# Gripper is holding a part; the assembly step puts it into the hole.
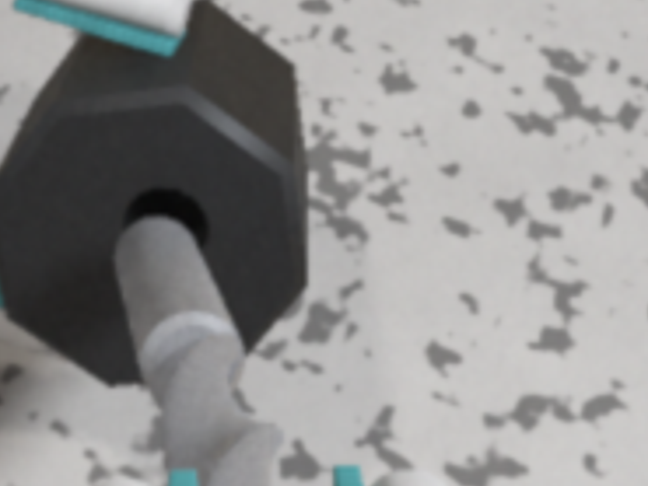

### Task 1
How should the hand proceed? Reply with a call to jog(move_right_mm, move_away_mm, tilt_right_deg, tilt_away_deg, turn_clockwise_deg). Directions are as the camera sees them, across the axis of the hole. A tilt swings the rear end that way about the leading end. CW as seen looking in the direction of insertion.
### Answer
jog(0.5, -0.1, -8, 11, 0)
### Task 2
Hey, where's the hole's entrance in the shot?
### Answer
[164, 229]
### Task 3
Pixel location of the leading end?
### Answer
[155, 256]
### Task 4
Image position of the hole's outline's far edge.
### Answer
[156, 267]
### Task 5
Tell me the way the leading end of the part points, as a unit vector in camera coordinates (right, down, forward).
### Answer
[-0.14, -0.30, 0.94]
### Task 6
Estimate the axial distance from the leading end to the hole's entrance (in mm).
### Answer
10.7 mm
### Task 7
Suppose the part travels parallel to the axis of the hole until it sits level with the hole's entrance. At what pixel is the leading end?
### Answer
[161, 229]
